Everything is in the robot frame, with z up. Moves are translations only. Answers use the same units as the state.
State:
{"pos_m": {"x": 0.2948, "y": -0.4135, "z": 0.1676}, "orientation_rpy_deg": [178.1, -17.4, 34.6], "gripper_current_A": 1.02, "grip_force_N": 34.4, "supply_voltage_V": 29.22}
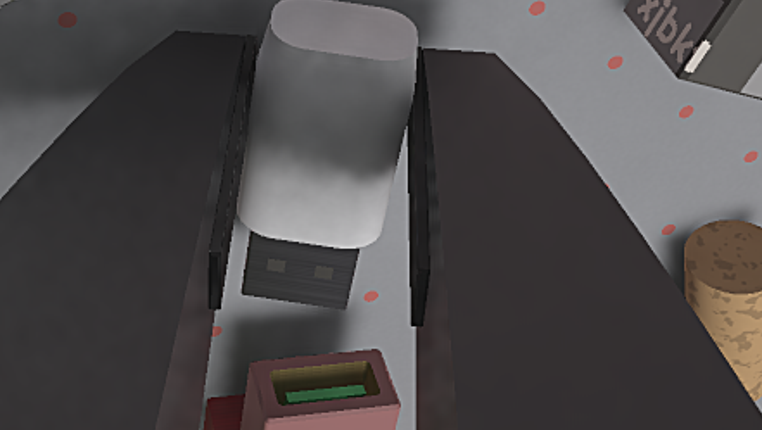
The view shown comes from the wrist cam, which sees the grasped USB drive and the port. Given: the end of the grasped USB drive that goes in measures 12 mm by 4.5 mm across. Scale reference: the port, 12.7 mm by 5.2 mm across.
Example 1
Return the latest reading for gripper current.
1.02 A

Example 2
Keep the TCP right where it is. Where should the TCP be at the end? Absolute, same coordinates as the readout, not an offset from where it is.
{"x": 0.2948, "y": -0.4135, "z": 0.1676}
